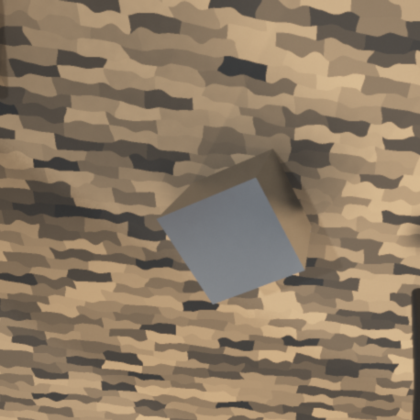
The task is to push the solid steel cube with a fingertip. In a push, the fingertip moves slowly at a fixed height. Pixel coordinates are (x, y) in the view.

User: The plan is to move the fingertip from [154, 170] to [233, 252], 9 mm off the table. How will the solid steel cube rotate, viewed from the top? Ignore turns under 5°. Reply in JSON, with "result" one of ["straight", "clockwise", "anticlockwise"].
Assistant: {"result": "anticlockwise"}
